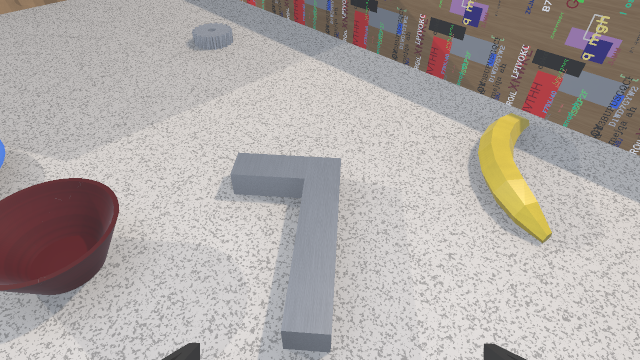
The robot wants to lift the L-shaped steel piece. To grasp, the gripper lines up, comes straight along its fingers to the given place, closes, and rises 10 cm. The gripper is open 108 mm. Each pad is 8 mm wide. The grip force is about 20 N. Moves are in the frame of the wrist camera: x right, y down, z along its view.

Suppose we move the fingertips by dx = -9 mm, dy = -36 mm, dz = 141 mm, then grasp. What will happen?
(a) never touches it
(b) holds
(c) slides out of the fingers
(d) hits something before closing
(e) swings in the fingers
c
